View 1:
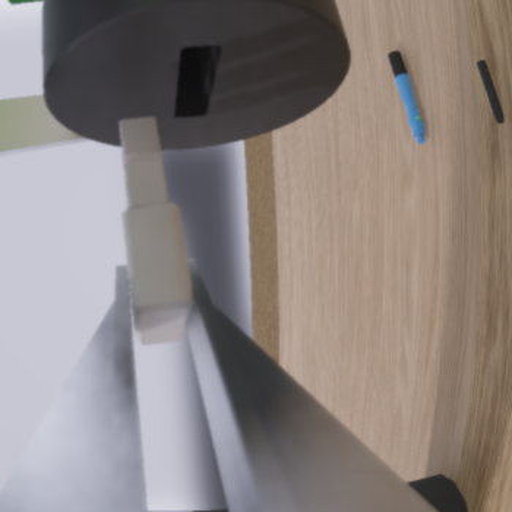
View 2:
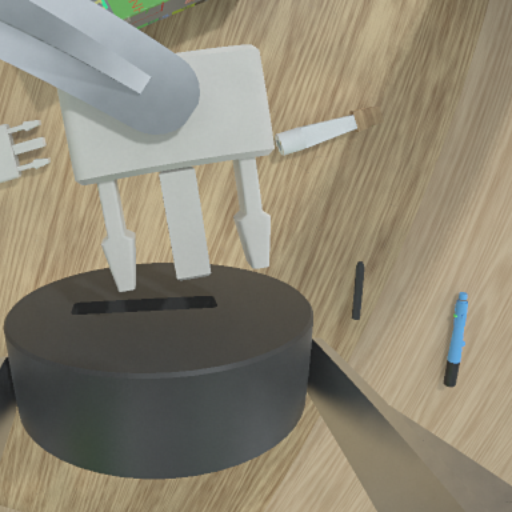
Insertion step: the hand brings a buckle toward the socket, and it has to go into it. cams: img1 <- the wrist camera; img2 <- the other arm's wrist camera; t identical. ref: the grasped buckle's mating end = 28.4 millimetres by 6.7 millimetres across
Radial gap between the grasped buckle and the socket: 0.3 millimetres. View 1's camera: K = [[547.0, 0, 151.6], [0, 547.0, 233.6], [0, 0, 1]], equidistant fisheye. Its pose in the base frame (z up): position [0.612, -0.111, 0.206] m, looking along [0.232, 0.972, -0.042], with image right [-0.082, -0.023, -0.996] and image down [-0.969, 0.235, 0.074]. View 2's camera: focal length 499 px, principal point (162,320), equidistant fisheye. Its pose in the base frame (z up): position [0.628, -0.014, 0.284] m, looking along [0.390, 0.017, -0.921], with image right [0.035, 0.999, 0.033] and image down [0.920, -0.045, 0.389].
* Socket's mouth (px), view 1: (195,85)
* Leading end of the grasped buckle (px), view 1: (138,152)
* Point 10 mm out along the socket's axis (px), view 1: (202,131)
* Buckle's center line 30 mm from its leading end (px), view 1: (157,295)
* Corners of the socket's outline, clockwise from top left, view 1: (180,47), (222,44), (206,115), (173,118)
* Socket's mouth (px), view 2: (144,304)
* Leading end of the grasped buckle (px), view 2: (192,273)
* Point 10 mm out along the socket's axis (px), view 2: (141,256)
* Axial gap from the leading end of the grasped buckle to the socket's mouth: 10 mm
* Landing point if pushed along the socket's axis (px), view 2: (193,325)
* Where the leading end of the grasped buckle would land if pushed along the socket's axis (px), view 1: (133,110)

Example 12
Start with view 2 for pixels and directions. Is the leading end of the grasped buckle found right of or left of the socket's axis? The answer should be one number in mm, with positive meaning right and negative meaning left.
9

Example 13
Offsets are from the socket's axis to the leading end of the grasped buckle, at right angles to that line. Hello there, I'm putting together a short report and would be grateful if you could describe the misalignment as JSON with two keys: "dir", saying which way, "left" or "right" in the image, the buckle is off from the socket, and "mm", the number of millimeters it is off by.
{"dir": "right", "mm": 9}

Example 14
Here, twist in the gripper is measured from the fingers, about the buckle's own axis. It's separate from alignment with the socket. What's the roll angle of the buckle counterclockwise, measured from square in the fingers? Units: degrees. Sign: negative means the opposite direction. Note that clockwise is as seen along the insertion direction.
0

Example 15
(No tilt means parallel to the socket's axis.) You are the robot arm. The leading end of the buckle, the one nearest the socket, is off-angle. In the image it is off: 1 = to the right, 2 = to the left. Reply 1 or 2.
1

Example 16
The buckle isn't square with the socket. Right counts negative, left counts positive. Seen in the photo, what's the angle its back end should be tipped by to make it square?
-8°

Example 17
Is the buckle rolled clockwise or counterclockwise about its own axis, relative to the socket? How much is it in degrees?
Clockwise, 1°

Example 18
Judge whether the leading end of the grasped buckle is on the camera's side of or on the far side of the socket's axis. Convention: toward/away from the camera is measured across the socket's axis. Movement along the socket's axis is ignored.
Camera's side

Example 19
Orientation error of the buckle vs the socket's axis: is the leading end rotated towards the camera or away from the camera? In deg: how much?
Towards, 1°

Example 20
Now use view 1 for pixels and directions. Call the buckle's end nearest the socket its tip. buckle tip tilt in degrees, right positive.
-2
